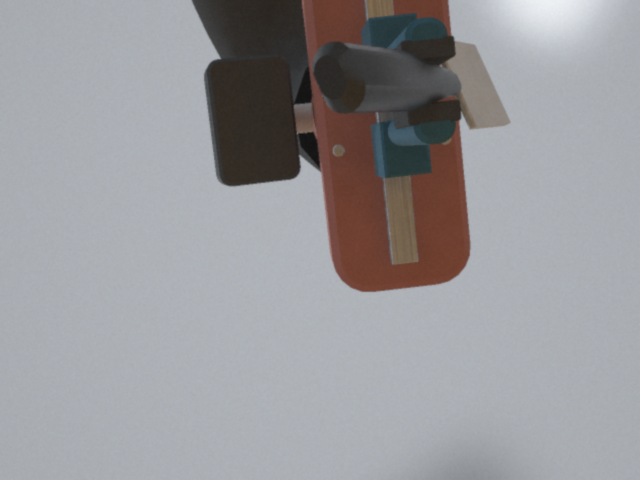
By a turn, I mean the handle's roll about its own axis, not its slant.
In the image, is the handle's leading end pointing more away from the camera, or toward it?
toward

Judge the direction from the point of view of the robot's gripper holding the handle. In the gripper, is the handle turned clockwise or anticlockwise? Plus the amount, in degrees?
20° clockwise

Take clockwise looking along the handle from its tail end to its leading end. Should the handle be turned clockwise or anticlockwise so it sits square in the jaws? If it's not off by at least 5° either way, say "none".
anticlockwise

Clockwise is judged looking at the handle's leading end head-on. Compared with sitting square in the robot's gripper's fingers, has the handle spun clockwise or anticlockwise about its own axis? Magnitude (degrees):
20° anticlockwise

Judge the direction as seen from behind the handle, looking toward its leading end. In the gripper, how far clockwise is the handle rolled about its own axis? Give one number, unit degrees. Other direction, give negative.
20
